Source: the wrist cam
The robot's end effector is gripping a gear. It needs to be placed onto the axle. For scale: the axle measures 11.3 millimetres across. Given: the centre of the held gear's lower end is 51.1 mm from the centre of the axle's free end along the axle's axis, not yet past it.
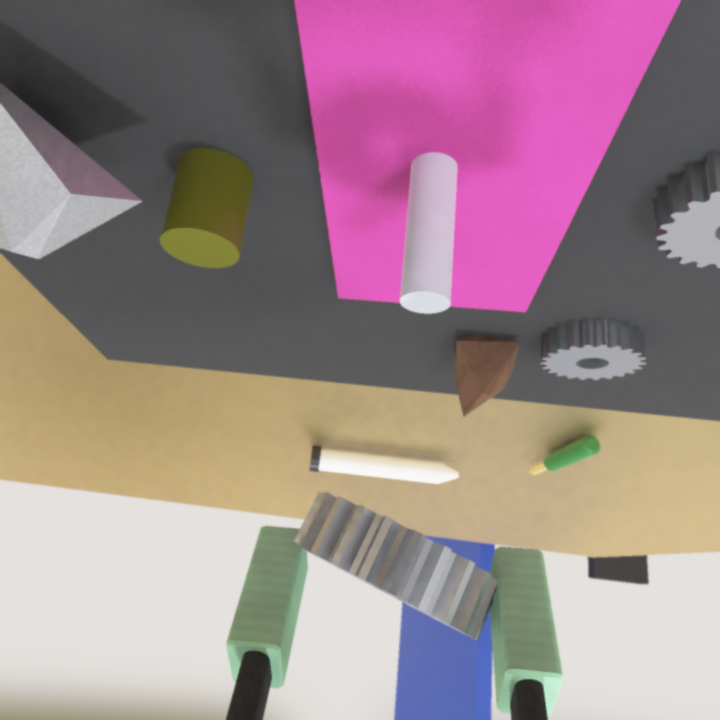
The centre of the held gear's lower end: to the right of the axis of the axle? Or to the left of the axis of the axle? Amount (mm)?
0.5 mm left
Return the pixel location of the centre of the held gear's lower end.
(406, 537)
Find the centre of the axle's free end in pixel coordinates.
(425, 302)
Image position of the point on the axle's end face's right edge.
(450, 304)
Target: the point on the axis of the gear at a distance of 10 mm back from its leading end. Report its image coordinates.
(384, 586)
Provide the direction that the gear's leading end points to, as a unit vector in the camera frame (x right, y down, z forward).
[0.44, -0.84, 0.31]
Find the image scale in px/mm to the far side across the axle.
1.9
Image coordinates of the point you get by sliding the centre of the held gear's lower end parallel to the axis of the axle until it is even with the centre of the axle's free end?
(422, 304)
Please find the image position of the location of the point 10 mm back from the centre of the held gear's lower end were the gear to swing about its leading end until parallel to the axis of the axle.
(402, 591)
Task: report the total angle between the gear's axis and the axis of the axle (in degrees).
21
